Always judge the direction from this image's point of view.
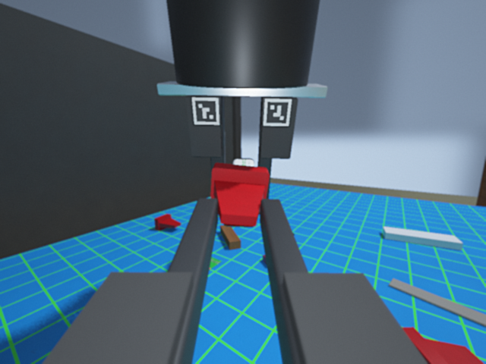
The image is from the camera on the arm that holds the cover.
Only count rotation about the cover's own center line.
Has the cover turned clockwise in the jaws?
Yes

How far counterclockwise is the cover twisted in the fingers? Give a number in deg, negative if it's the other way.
-5
